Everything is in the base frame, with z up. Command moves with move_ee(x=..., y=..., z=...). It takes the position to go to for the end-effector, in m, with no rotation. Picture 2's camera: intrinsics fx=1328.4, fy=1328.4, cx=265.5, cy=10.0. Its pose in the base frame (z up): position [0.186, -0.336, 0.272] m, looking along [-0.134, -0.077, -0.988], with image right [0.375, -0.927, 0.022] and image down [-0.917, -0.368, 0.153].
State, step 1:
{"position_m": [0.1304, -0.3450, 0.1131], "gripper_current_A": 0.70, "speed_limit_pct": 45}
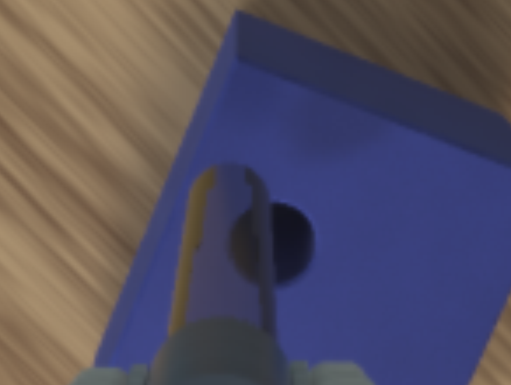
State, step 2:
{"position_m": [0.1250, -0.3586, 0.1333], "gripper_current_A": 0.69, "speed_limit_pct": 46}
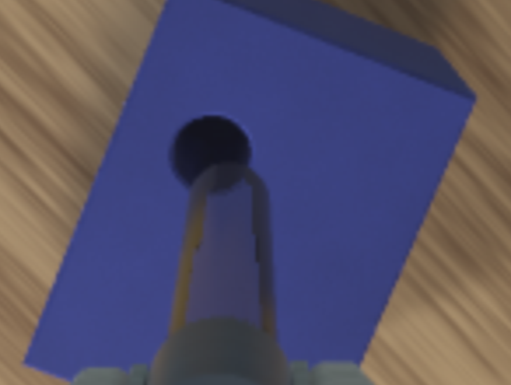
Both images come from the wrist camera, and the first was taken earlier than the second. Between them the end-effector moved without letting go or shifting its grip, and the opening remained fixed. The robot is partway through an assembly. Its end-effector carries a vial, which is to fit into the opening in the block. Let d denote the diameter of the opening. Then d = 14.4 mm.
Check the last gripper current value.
0.69 A
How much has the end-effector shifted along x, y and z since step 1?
[-0.0054, -0.0136, 0.0202]
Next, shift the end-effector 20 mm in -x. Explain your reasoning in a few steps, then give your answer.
Now at [0.1250, -0.3586, 0.1333]
Move by [-0.0200, 0.0000, 0.0000]
x: 0.1250 - 0.0200 = 0.1050
y: -0.3586 + 0.0000 = -0.3586
z: 0.1333 + 0.0000 = 0.1333
Final answer: move_ee(x=0.1050, y=-0.3586, z=0.1333)
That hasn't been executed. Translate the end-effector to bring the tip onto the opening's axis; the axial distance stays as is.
move_ee(x=0.1234, y=-0.3557, z=0.1333)
